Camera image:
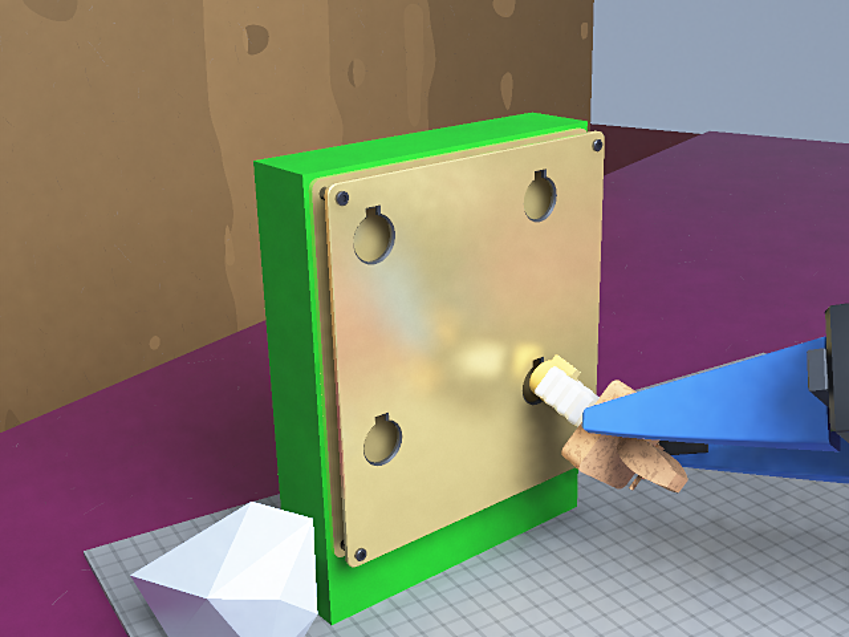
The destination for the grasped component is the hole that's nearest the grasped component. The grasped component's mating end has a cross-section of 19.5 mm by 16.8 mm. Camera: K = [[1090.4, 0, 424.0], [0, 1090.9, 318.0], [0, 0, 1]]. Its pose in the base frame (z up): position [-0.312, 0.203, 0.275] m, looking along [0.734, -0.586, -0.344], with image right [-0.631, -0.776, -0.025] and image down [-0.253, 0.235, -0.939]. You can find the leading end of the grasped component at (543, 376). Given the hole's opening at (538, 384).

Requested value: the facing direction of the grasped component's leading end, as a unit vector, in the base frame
[0.97, -0.06, 0.24]
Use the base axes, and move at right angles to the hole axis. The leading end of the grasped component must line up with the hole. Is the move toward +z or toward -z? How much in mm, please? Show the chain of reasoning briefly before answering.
Move toward the bottom of the picture ≈ 4.2 mm, along [0.00, 0.52, -0.85]
Move further from the camera ≈ 1.2 mm, along [0.00, -0.85, -0.52]
z: 4.2 × -0.85 + 1.2 × -0.52 = -4.2 mm
So: -z, 4.2 mm
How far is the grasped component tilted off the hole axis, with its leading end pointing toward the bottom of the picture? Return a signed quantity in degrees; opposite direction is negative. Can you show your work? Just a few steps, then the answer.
Leading end at (543, 376)
50 mm back along its center line: (622, 439)
If it were straight, that would be at (631, 412)
The difference has a component of 28.8 px toward the bottom of the picture
At about 2.48 px/mm, that's 28.8 / 2.48 = 11.6 mm
Its rear end leans asin(11.6 / 50) = 13° that way, so its leading end points toward the top of the picture
So: -13
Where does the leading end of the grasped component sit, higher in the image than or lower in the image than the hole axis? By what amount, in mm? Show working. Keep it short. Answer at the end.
Leading end at (543, 376), hole at (538, 384)
Gap along the axis ≈ 2.1 mm
Pushed straight in, it lands at (540, 374)
Its miss has a component of 9.5 px toward the top of the picture
Scale that way ≈ 2.28 px/mm
Offset = 9.5 / 2.28 = 4.2 mm
So: higher, 4.2 mm
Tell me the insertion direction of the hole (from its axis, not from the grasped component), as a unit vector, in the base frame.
[1.00, 0.00, 0.00]
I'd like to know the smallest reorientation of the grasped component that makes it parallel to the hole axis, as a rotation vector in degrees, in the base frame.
[0, 14, 4]
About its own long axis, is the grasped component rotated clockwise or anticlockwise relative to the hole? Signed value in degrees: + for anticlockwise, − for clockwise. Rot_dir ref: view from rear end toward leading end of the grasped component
-36
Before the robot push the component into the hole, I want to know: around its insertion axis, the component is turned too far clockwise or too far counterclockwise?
Too far clockwise
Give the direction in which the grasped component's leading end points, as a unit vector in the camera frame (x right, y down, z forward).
[-0.57, -0.48, 0.67]
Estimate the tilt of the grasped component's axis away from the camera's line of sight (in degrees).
55°
